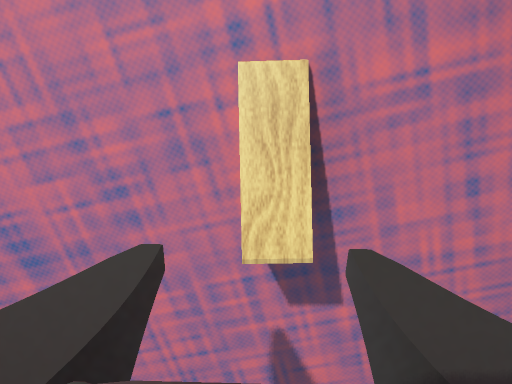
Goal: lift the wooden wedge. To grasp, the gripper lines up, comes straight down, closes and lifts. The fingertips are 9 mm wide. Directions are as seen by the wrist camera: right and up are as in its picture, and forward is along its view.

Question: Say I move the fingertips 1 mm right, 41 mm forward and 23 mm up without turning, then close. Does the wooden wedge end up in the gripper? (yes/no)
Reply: yes

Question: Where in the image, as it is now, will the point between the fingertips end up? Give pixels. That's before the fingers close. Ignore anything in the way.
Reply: [258, 178]

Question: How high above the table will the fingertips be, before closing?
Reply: 11 mm
